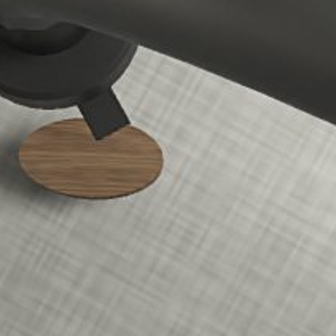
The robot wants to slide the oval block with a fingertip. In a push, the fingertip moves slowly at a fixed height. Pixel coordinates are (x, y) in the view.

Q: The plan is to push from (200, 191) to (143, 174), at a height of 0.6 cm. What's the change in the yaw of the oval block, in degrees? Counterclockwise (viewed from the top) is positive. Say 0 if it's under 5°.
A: 0
